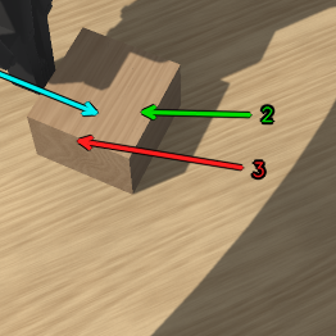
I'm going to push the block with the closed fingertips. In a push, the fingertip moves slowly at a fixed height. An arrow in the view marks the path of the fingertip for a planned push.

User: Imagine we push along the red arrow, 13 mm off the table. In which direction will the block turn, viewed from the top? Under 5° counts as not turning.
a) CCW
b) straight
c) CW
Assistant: c

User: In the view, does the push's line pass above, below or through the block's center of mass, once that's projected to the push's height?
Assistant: Below it

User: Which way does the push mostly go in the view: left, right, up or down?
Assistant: left

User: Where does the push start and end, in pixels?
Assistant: From (241, 167) to (80, 141)
